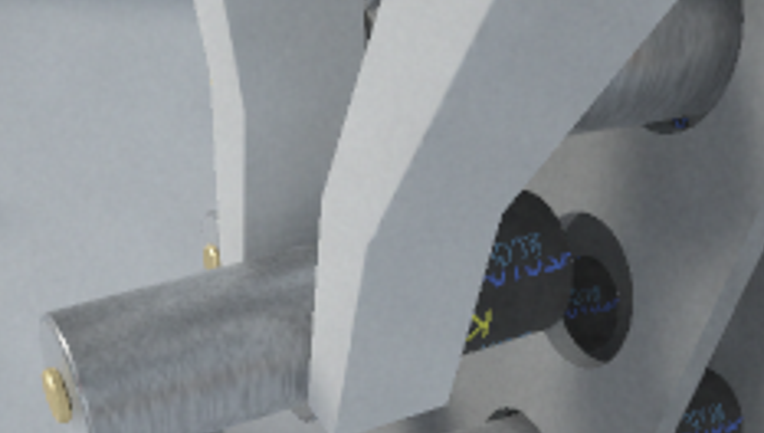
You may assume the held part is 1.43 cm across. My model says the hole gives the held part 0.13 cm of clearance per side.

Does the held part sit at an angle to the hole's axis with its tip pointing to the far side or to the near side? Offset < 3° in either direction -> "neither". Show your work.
If it were straight, the held part would be seen about 54° from end-on
It's seen about 56° from end-on
Its tail end leans 56 - 54 = 2° to the far side, so its tip points to the near side
So: neither

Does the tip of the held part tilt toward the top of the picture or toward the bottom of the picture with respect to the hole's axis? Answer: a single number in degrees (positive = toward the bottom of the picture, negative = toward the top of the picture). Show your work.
Tip at [531, 260]
50 mm back along its center line: [64, 393]
If it were straight, that would be at [57, 361]
The difference has a component of 32.8 px toward the bottom of the picture
At about 11.65 px/mm, that's 32.8 / 11.65 = 2.8 mm
Its tail end leans asin(2.8 / 50) = 3° that way, so its tip points toward the top of the picture
So: -3

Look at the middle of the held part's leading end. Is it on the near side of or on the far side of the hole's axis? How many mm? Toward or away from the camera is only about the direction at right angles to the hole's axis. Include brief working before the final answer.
Tip at [531, 260], hole at [580, 291]
Gap along the axis ≈ 8.3 mm
Pushed straight in, it lands at [596, 247]
Its miss has a component of 22.4 px to the near side
Scale that way ≈ 6.07 px/mm
Offset = 22.4 / 6.07 = 3.7 mm
So: near side, 3.7 mm
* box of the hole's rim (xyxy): [533, 212, 633, 368]
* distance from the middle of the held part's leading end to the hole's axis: 5.6 mm
